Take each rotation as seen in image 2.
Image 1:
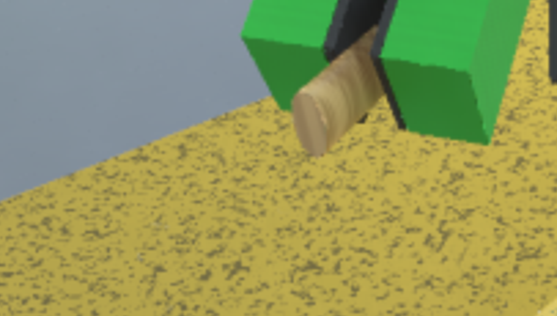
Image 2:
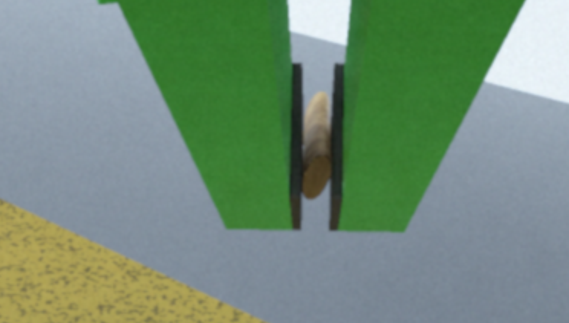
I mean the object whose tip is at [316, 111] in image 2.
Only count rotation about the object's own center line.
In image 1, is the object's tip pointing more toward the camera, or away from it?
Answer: toward
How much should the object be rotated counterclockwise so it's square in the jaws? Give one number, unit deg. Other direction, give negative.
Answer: 18
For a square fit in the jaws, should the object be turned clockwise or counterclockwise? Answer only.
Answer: counterclockwise
